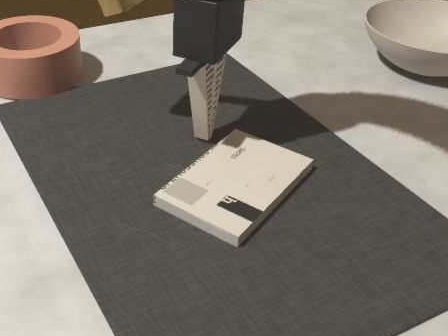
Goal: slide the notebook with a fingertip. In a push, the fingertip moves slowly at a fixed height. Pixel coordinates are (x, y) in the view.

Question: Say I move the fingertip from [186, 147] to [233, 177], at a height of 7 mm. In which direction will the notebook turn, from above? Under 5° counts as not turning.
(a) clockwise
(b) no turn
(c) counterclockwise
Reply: b
